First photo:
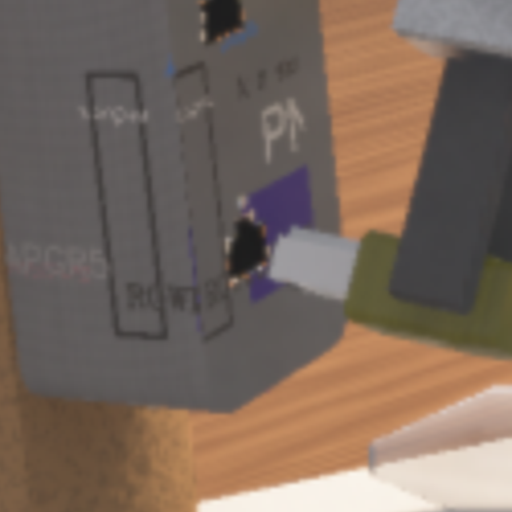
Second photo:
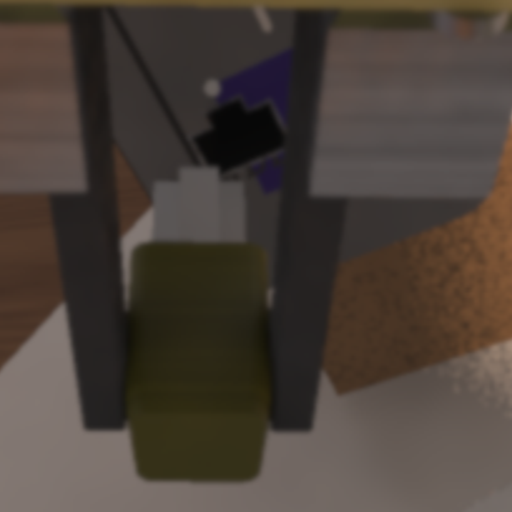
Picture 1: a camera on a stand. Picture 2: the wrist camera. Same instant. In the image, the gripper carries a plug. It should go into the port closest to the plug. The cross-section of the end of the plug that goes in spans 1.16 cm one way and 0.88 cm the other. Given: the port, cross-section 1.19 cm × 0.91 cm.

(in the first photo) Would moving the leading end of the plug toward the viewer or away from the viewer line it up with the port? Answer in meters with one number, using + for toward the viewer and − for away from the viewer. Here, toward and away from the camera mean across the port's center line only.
-0.005
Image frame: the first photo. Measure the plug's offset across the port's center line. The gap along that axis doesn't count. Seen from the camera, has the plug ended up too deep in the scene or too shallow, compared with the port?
Too shallow
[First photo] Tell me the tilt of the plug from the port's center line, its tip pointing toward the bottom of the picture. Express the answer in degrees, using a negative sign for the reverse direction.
-7
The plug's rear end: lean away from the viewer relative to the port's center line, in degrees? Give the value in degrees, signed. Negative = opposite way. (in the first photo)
2
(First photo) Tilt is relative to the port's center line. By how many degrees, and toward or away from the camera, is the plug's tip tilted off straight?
2 degrees, toward the camera.
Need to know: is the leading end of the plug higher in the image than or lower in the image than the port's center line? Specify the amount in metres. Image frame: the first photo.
lower, 0.001 m
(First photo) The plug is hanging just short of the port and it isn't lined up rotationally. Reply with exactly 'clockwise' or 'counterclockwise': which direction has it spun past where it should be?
clockwise
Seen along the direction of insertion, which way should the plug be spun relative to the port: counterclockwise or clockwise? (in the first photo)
It should be spun counterclockwise.
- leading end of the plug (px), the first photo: [288, 263]
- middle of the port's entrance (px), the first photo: [247, 251]
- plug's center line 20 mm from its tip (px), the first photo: [400, 287]
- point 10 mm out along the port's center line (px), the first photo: [300, 255]
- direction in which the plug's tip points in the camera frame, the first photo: [-0.85, -0.14, 0.51]
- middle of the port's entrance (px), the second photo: [240, 141]
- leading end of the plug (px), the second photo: [198, 200]
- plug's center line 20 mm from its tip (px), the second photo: [198, 313]
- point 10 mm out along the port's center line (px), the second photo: [237, 183]
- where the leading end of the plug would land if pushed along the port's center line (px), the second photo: [203, 154]
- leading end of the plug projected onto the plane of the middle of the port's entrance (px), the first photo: [229, 259]
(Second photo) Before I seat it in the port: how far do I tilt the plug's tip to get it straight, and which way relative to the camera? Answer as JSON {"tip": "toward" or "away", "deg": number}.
{"tip": "away", "deg": 7}
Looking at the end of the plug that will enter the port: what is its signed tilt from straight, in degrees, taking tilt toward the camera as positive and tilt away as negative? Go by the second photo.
7°
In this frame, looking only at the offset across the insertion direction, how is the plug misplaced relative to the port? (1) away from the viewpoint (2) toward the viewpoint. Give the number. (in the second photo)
1
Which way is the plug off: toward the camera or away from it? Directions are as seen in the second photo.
Away from the camera, 3 mm.
